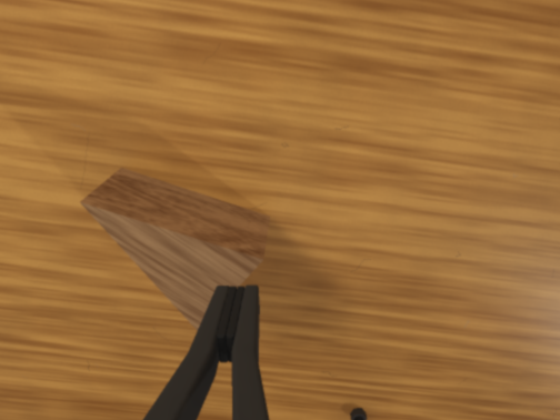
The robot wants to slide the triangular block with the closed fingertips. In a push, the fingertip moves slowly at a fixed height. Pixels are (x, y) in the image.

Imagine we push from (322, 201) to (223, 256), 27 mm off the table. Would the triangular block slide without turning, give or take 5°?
No.
